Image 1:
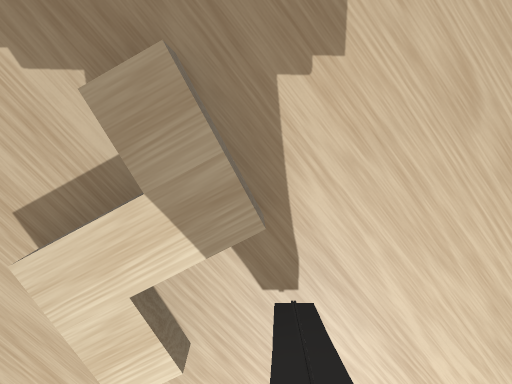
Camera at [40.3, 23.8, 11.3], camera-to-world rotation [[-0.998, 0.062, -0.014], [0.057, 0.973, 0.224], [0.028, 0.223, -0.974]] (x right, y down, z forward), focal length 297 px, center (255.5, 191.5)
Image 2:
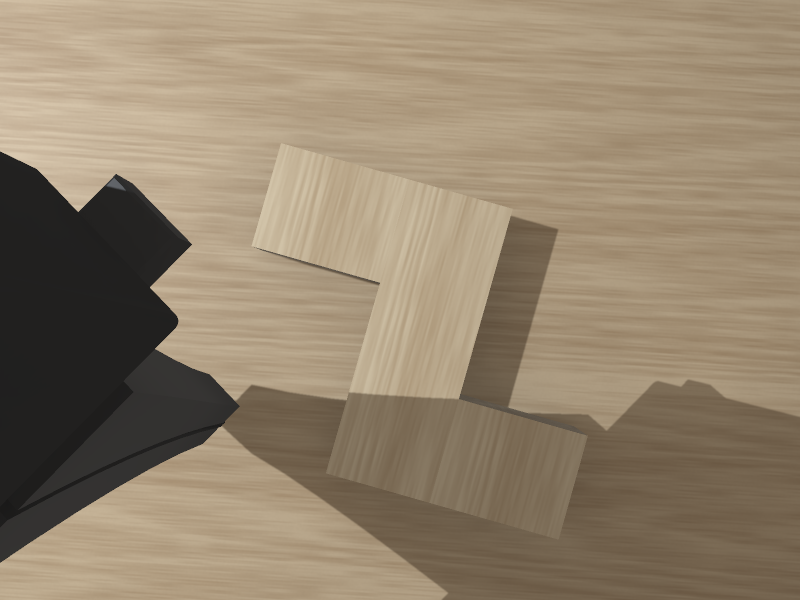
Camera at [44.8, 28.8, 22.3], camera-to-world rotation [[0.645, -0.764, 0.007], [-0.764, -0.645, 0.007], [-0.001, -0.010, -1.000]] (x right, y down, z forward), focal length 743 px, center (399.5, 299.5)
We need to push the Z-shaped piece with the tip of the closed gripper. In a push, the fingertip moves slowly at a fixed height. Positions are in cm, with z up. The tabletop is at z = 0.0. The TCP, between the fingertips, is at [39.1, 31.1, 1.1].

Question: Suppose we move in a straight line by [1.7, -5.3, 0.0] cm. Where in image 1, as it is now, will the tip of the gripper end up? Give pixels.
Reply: [239, 182]

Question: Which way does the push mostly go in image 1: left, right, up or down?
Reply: up

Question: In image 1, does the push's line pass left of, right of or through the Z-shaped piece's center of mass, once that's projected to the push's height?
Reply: Right of it

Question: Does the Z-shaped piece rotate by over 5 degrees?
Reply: Yes.

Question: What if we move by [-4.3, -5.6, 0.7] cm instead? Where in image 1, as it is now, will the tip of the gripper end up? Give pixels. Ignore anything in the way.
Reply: [422, 164]
